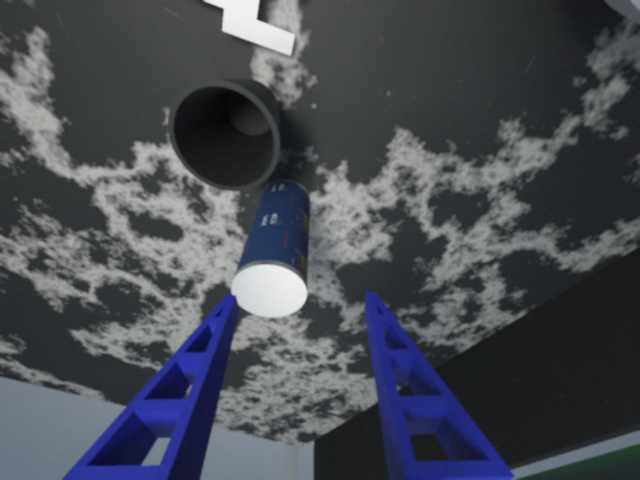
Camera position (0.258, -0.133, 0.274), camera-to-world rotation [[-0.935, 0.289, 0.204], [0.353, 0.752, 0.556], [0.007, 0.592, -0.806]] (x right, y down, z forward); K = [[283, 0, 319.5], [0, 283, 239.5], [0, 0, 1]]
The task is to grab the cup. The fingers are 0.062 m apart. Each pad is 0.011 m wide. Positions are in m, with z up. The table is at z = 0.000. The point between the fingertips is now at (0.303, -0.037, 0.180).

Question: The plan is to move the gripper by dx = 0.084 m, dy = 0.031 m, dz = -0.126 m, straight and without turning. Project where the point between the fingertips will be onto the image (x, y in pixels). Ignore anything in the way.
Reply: (239, 243)

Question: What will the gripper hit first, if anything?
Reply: The can

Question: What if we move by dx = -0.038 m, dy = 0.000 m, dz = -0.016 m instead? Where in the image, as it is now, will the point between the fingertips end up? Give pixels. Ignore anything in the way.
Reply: (371, 258)

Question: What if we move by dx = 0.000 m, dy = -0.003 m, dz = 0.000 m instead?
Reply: (298, 297)

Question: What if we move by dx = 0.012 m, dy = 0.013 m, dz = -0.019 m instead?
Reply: (293, 295)

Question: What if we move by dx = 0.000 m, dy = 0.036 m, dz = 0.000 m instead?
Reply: (326, 341)
